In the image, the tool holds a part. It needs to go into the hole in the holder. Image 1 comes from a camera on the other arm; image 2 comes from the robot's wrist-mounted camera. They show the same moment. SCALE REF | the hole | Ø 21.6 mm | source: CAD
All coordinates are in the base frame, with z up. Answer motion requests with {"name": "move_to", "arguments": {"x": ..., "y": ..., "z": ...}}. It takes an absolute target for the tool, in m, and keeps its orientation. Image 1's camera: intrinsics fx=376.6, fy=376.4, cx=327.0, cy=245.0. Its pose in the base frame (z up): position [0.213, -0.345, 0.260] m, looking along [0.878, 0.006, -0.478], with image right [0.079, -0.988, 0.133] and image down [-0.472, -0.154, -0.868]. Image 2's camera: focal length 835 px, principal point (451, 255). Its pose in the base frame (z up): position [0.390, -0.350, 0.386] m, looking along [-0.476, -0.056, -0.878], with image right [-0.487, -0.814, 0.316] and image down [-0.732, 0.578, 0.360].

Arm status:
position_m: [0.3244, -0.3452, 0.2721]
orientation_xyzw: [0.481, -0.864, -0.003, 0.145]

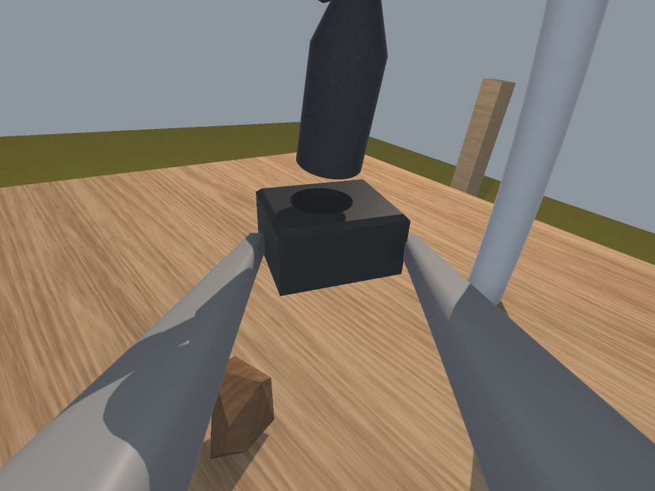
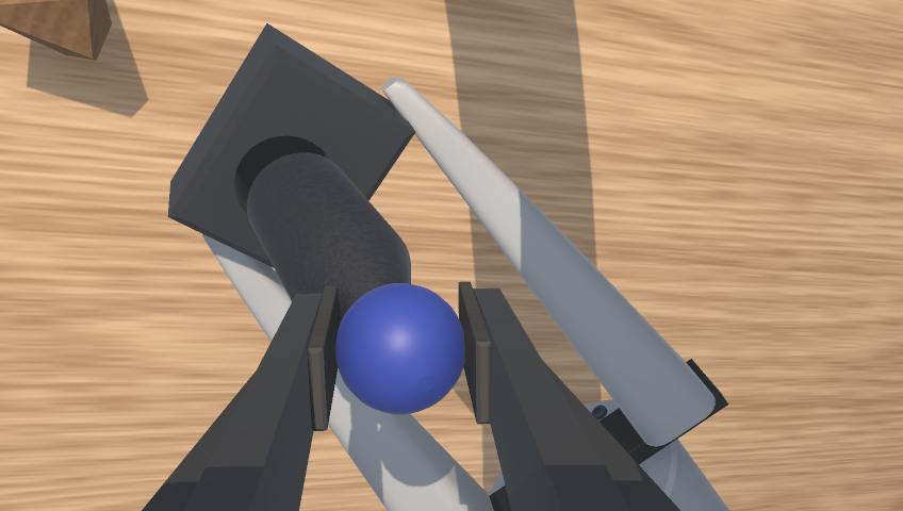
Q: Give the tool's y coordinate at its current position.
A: -0.3452 m

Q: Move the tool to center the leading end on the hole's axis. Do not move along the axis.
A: {"name": "move_to", "arguments": {"x": 0.3244, "y": -0.3433, "z": 0.2719}}

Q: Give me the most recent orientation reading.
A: [0.481, -0.864, -0.003, 0.145]
